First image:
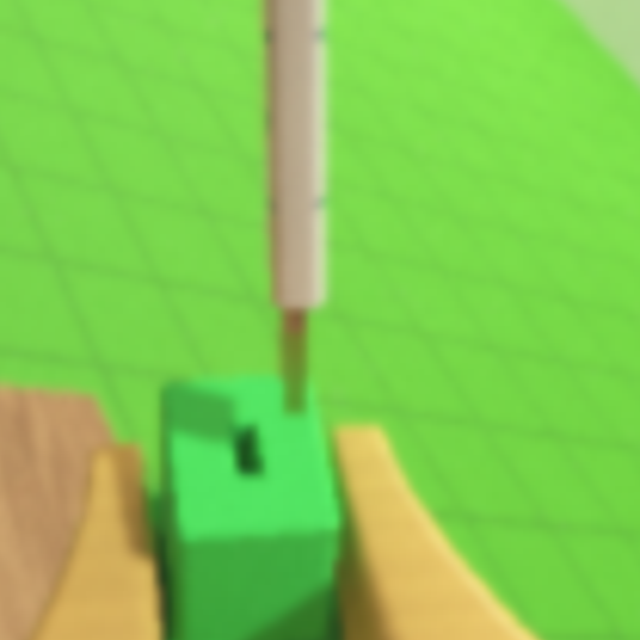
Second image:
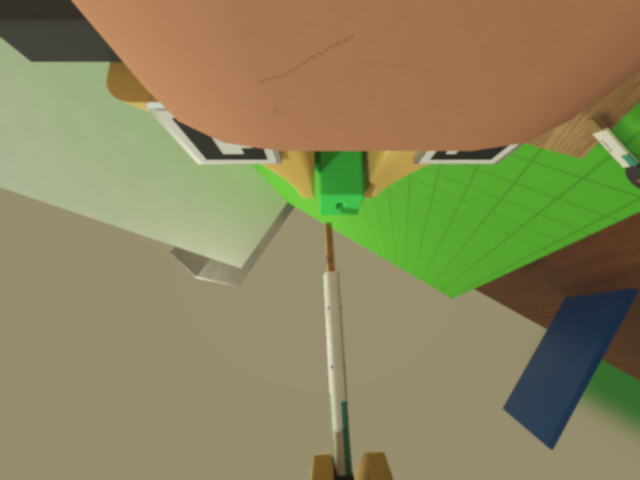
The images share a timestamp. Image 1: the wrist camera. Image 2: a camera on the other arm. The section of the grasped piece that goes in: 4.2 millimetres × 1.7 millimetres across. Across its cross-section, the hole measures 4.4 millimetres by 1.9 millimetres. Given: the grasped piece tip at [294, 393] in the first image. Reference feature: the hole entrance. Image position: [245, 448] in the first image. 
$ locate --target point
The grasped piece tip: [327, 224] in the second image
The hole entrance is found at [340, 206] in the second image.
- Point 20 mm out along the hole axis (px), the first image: [253, 255]
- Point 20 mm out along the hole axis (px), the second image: [341, 278]
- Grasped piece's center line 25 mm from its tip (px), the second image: [333, 319]
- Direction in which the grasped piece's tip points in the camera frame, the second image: [-0.05, -0.97, 0.24]
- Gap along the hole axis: 0.0051 m
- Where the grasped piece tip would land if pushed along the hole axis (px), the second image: [327, 207]
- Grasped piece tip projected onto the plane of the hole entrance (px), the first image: [291, 438]

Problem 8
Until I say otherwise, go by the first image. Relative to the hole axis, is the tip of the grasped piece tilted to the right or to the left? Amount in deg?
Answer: 3.0° right

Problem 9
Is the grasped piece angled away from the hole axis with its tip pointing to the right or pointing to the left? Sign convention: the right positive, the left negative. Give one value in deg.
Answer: 3.0

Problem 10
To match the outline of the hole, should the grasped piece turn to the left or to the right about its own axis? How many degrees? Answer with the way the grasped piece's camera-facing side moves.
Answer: Can't tell exactly from this view: probably between 13.0° left and 18.0° right. I'd look again from closer, or from another side.

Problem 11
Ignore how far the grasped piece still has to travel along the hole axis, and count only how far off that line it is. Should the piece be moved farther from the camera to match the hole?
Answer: No

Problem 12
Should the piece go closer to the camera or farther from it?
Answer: Closer
